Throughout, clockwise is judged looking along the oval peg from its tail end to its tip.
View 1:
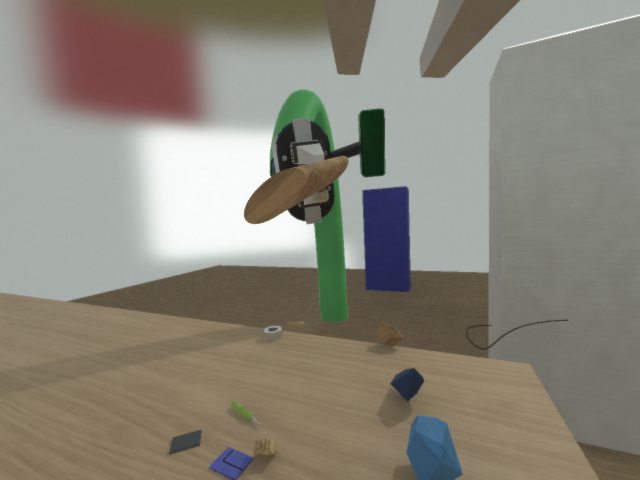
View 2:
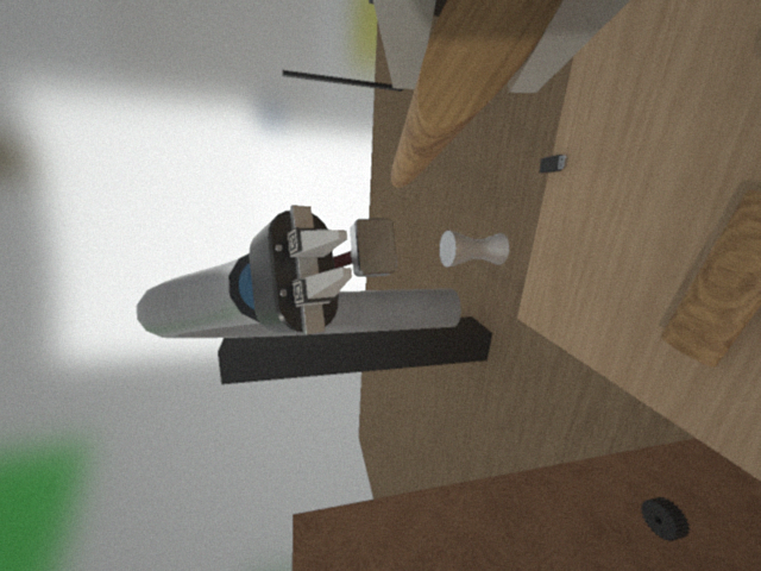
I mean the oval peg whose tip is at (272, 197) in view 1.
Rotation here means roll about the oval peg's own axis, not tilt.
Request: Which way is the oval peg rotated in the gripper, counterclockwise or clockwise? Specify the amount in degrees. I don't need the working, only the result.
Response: 31° clockwise

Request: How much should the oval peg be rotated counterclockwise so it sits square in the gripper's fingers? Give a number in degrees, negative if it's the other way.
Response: +31
